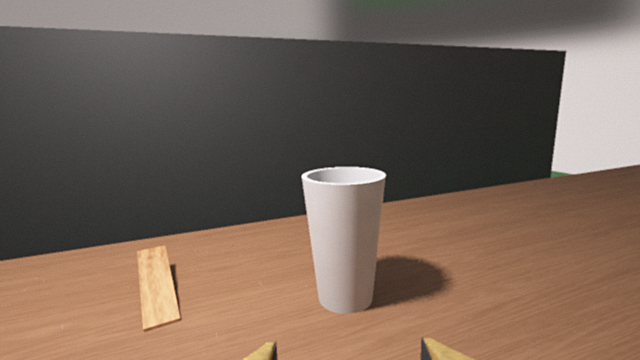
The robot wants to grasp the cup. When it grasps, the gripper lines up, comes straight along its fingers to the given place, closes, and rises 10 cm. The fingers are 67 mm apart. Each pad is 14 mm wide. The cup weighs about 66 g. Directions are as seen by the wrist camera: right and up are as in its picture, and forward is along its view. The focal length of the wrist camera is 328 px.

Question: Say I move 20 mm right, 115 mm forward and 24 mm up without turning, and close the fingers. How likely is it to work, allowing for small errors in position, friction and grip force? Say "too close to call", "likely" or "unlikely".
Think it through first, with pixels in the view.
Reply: Open fingertips: (320, 250) and (402, 247)
Their height above the table: 53 mm
Way in: a finger hits the cup at (319, 244).
Answer: unlikely

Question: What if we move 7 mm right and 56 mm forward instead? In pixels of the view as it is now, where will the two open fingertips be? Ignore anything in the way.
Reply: (299, 307) and (404, 304)

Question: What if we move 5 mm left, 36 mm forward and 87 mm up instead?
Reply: (277, 171) and (393, 167)

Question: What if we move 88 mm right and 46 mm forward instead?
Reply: (432, 314) and (543, 311)

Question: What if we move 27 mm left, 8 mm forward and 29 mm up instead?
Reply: (224, 287) and (360, 283)
